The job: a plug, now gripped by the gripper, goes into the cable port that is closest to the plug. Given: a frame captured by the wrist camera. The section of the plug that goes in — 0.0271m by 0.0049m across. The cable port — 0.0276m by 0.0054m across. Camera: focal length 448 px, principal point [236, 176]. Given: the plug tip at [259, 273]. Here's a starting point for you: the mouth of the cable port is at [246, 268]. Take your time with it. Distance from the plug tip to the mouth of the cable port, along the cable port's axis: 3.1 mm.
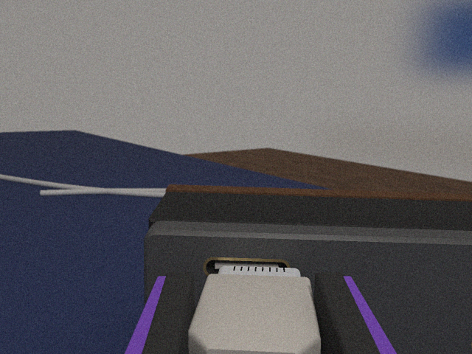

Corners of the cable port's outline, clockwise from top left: [206, 259], [287, 262], [286, 277], [206, 274]
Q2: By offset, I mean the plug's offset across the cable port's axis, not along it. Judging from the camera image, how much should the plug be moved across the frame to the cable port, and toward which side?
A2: 4.1 mm toward the left
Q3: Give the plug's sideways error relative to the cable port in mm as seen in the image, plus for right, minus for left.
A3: +4.1 mm
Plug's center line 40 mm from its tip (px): [253, 339]
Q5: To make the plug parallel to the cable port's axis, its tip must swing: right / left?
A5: Left
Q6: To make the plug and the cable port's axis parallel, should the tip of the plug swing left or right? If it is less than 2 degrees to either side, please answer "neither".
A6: Left
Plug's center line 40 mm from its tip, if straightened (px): [268, 338]
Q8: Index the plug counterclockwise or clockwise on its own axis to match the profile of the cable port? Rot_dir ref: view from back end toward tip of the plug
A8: Clockwise
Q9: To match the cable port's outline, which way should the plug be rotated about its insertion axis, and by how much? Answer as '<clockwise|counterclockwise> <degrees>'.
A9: clockwise 2.0
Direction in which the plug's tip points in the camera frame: [0.09, -0.19, 0.98]
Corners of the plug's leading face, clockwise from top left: [219, 265], [300, 267], [299, 281], [219, 278]
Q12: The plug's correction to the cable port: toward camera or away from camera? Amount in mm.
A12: Toward camera, 0.9 mm.
